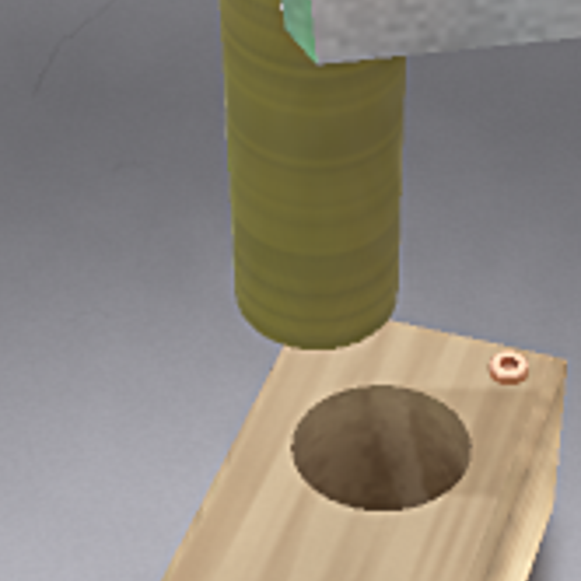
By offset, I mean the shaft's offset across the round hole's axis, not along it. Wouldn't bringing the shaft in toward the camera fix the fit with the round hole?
No

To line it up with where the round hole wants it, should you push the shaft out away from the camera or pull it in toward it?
Push out

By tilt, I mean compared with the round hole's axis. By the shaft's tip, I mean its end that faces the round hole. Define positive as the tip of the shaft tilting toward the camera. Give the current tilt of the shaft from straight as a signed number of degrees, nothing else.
-6

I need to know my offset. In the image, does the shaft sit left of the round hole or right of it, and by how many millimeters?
Left of it, 6.5 mm
